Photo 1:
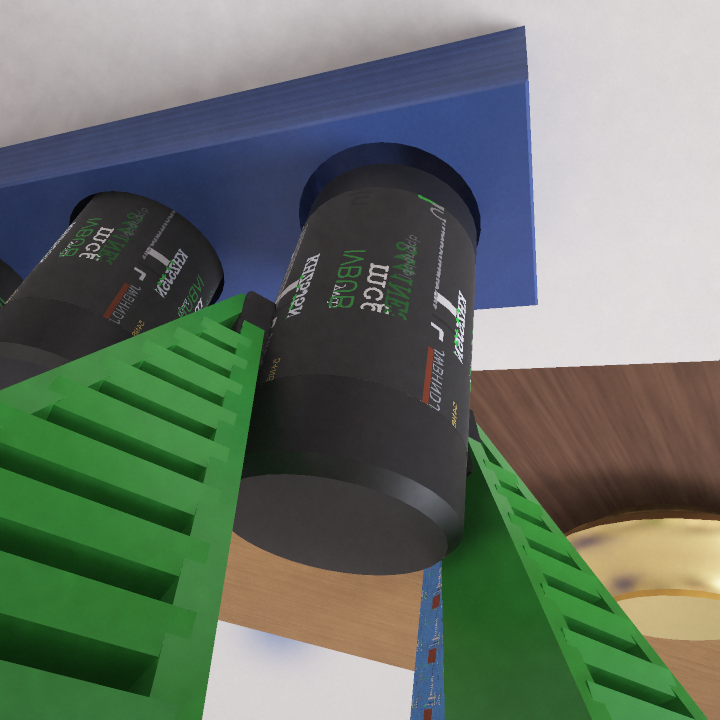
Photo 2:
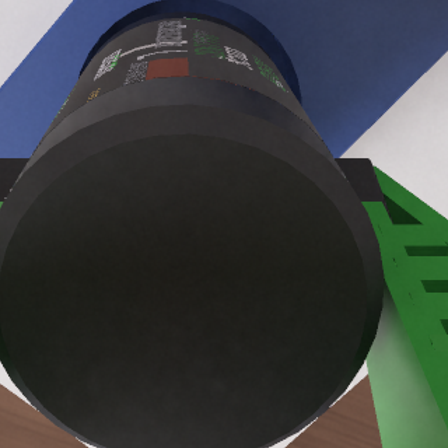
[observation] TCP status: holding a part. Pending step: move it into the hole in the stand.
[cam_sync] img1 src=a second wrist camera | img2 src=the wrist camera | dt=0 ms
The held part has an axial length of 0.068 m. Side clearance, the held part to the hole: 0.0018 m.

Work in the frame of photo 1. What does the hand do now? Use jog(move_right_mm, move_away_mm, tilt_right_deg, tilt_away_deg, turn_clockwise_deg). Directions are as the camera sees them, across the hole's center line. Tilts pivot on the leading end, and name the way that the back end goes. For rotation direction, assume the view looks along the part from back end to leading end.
jog(-1.1, -0.3, 0, 0, 0)
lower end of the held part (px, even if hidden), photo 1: [391, 236]
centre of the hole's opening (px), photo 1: [387, 228]
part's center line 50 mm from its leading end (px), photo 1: [351, 426]
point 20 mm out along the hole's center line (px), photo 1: [374, 290]
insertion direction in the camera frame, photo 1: [0.17, -0.76, 0.62]
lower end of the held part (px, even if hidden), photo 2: [181, 117]
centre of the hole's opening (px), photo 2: [187, 113]
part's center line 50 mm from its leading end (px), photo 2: [182, 231]
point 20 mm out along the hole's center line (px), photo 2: [188, 145]
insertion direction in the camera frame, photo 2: [0.00, -0.31, 0.95]
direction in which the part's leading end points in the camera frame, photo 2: [0.00, -0.32, 0.95]
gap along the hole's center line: 2.0 mm
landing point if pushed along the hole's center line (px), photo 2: [181, 114]
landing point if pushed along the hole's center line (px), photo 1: [392, 230]
